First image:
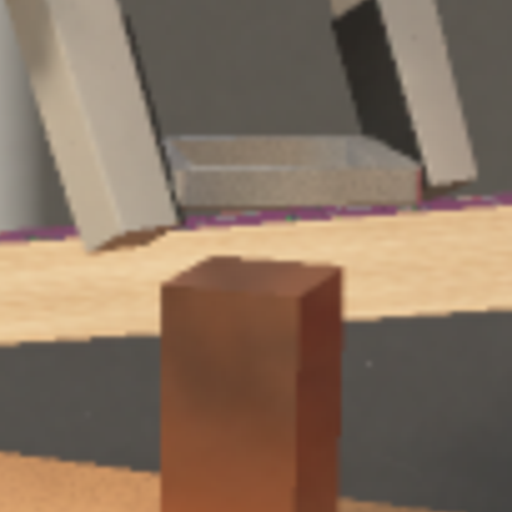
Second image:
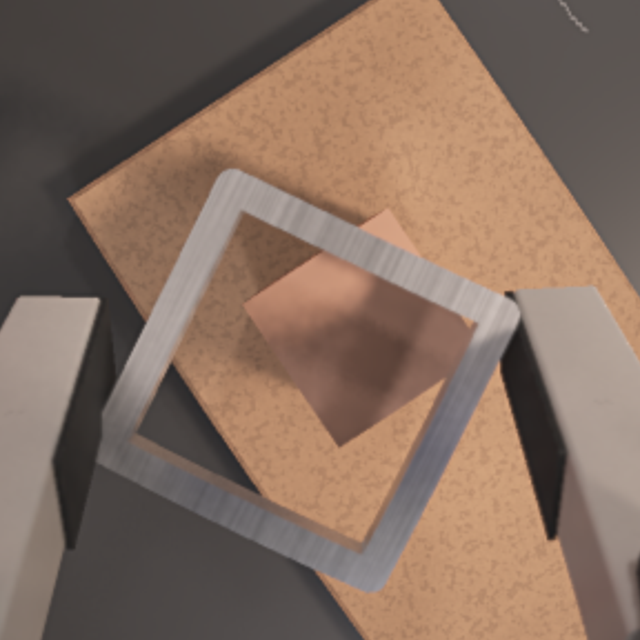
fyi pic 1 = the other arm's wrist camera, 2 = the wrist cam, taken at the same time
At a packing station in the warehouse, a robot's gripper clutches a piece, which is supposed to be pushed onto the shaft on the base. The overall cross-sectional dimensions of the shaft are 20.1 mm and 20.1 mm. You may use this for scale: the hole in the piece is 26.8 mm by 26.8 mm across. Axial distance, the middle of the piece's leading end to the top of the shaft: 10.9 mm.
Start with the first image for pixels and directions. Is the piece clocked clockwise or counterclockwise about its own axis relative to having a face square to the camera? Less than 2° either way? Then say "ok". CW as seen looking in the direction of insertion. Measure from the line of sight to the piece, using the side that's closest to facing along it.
Counterclockwise

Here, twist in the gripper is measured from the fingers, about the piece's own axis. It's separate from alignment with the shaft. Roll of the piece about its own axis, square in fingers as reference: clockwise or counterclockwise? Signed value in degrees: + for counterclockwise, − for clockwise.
-27

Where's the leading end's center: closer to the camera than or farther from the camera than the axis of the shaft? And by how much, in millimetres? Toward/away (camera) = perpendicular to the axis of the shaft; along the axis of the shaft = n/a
8 mm farther

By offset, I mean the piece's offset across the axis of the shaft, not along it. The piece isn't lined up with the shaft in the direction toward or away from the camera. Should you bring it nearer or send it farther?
Nearer

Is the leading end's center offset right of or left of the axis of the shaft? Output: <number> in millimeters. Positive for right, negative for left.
3

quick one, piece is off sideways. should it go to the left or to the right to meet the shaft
to the left

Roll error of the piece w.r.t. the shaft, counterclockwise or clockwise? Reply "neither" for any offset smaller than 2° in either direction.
Counterclockwise

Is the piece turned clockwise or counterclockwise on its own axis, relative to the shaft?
Counterclockwise
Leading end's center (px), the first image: (274, 187)
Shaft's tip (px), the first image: (253, 274)
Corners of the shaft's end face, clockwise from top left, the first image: (159, 284), (212, 254), (345, 265), (298, 296)
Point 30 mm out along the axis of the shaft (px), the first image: (256, 57)
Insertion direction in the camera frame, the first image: [0.02, 0.95, 0.31]
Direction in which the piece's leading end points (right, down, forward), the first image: [0.00, 0.96, 0.29]
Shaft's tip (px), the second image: (363, 328)
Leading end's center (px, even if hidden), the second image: (303, 379)
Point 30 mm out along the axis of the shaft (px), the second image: (379, 351)
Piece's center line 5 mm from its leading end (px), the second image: (301, 385)
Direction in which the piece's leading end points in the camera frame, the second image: [0.04, 0.16, 0.99]
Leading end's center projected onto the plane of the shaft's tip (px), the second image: (304, 369)
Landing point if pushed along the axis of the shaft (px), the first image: (272, 262)

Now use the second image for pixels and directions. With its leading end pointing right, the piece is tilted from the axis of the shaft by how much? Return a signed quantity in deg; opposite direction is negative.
2

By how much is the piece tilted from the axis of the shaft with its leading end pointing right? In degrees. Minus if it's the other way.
2
